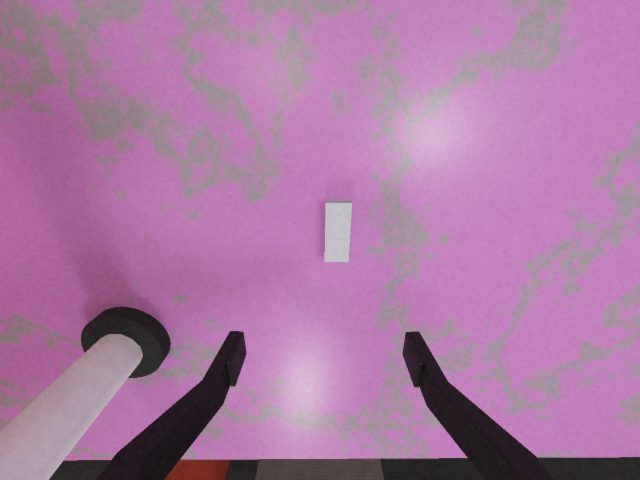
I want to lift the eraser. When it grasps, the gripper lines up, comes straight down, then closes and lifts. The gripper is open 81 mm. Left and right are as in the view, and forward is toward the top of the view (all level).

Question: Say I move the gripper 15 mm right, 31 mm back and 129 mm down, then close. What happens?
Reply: The fingers miss it, and close on air.

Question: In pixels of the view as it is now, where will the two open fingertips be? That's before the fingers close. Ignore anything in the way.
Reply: (298, 271) and (378, 271)

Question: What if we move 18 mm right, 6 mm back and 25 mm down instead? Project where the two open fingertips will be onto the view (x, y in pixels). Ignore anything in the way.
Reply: (286, 320) and (419, 321)

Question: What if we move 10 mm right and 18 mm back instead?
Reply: (267, 368) and (418, 369)

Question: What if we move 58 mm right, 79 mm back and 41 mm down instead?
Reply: (346, 383) and (452, 384)

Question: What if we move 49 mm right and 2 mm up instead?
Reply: (341, 346) and (503, 347)
